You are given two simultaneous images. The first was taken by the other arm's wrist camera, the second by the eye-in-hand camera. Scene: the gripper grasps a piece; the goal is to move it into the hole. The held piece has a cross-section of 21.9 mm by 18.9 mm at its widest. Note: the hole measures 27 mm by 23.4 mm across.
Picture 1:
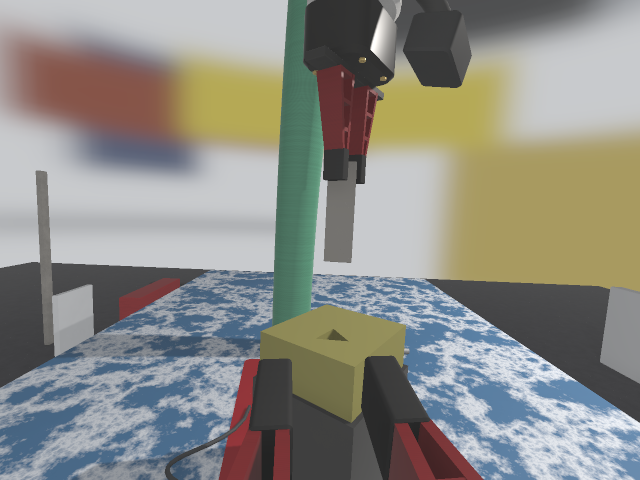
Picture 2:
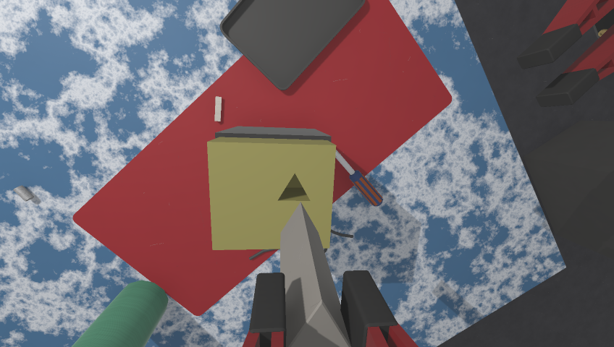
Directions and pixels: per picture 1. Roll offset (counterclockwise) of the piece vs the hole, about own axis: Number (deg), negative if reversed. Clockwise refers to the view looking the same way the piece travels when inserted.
0
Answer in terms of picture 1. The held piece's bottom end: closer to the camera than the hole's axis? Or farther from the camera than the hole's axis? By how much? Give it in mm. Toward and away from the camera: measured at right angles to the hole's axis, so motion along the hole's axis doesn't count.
0.7 mm closer
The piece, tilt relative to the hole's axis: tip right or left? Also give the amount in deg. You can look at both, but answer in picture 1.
0 degrees
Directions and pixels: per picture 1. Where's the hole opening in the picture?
[332, 336]
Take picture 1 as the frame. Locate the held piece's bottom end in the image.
[337, 260]
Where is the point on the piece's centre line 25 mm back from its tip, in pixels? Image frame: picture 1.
[339, 230]
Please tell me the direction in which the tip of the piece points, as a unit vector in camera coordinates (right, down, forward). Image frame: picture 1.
[-0.05, 0.99, 0.10]
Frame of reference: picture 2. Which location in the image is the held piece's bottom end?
[299, 222]
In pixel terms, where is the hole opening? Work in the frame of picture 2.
[294, 191]
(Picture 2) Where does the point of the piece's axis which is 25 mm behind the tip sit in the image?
[303, 243]
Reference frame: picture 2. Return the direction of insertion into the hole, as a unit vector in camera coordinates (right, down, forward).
[-0.10, -0.23, 0.97]
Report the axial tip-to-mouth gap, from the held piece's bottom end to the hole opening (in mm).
63.3
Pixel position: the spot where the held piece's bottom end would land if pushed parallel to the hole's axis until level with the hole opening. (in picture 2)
[294, 190]
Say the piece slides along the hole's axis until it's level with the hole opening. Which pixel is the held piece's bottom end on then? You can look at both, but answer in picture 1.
[333, 336]
